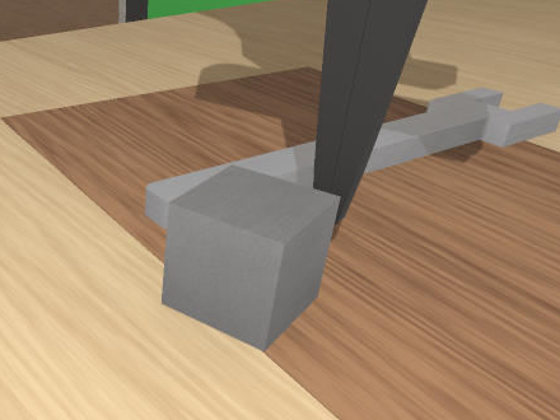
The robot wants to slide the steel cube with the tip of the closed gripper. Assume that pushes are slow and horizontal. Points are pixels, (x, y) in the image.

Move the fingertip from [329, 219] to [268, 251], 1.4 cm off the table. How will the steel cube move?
It slides along with almost no turn.

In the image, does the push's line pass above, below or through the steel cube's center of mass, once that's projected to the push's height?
Through it

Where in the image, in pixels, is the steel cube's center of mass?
[247, 252]

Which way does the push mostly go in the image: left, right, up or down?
left
